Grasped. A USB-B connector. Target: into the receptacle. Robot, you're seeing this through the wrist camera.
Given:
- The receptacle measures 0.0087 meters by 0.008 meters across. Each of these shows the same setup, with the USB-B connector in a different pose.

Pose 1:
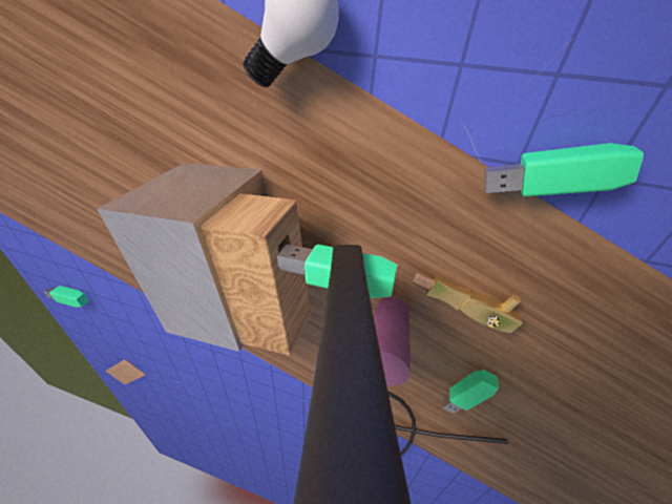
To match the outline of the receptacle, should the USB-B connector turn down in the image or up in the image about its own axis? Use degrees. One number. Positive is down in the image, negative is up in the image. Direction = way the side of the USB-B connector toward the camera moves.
2
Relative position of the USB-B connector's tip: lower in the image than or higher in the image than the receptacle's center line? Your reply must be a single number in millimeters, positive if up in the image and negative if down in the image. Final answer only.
-4
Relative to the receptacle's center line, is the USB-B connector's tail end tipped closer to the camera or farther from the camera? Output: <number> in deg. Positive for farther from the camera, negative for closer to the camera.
2
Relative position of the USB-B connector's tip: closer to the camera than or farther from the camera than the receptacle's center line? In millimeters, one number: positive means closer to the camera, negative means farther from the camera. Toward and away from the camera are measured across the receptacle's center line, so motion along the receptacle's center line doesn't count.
5
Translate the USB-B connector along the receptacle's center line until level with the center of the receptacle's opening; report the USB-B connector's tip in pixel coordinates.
[278, 257]

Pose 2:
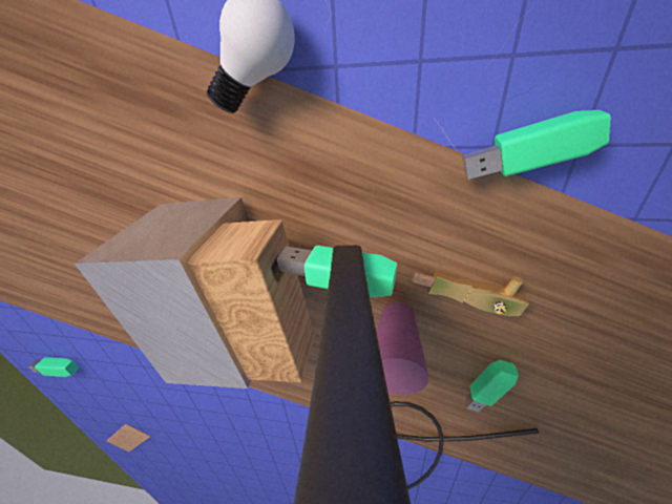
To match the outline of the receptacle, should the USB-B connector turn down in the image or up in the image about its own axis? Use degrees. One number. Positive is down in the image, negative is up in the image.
-1
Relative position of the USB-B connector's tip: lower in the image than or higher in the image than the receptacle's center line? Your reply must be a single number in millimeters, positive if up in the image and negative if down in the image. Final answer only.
4
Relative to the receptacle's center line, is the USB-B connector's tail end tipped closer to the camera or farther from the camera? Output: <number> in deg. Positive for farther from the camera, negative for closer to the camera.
-2
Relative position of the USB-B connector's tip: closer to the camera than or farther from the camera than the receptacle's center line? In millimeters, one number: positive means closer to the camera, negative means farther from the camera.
0
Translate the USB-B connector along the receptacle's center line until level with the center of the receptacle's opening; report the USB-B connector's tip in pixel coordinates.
[277, 260]

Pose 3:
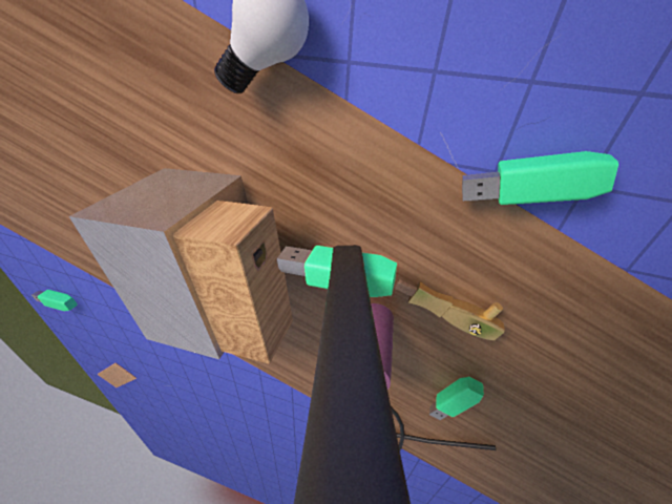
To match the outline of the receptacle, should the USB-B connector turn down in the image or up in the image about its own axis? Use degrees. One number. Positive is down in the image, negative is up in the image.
0
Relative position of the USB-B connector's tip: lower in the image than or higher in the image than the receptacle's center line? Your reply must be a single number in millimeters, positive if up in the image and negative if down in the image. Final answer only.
0
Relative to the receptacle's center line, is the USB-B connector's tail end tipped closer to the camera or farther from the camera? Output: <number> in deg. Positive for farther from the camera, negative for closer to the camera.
0
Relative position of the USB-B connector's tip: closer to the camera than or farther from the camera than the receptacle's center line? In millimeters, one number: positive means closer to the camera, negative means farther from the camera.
0
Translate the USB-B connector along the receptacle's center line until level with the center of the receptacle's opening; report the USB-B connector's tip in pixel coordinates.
[260, 256]

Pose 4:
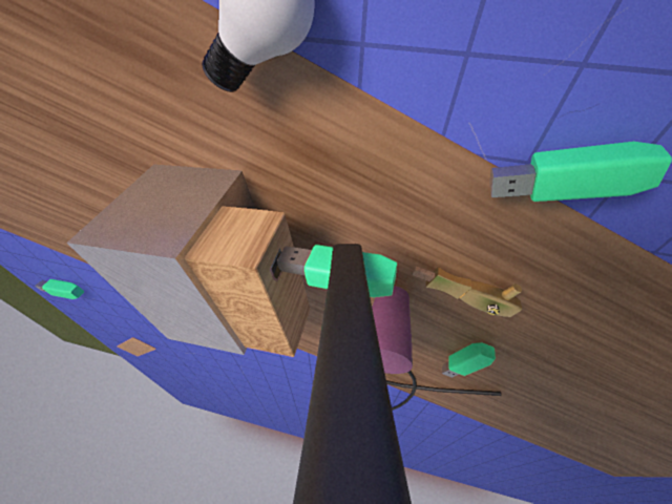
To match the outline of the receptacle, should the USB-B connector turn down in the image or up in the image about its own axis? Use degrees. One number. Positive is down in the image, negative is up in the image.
2
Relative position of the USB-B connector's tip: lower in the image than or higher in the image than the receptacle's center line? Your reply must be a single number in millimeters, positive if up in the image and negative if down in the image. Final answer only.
3
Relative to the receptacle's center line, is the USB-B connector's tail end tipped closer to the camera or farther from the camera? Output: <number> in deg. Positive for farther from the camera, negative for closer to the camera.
-3
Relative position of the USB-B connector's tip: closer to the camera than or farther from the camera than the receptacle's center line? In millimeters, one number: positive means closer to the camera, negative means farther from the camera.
-3
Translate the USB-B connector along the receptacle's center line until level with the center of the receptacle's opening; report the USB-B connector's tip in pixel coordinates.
[281, 259]

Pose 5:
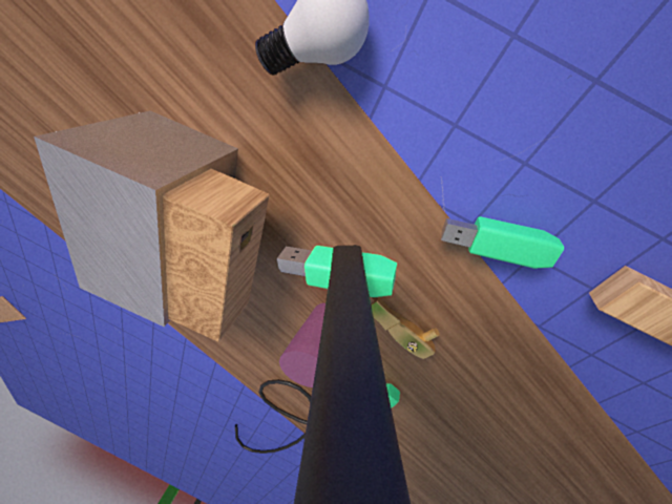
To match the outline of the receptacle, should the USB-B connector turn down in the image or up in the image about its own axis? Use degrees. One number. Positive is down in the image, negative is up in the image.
-3
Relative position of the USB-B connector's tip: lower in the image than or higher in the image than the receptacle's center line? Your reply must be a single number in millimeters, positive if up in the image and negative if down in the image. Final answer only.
-2
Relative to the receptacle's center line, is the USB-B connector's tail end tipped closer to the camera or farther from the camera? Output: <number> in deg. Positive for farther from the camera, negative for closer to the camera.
-14
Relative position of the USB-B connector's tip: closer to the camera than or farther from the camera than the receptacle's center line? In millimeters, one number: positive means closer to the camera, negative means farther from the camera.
1
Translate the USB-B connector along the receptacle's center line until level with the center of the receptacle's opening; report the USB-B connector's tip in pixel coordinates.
[243, 242]

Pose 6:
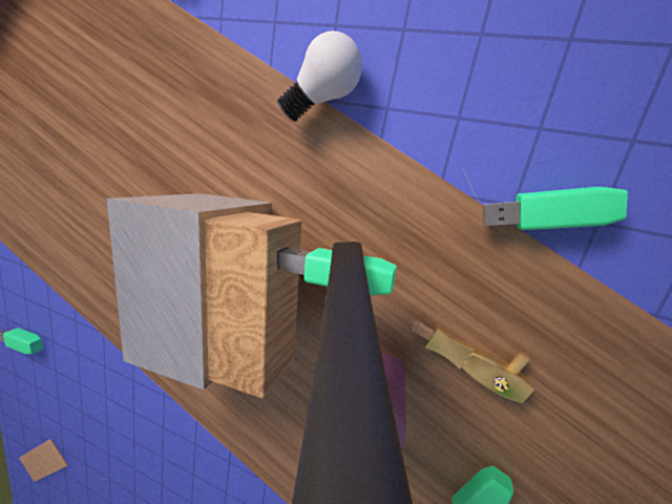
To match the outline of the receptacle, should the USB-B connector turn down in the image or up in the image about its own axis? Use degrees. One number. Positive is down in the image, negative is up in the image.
0
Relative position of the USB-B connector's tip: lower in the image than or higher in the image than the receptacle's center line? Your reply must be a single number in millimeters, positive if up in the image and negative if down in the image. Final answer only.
0
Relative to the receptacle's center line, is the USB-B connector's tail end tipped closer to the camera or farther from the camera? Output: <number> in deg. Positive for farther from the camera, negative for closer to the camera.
0
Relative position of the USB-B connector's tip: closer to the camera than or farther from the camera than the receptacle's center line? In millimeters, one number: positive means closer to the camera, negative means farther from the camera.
0
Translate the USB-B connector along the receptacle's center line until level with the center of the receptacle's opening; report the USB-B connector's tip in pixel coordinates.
[283, 258]
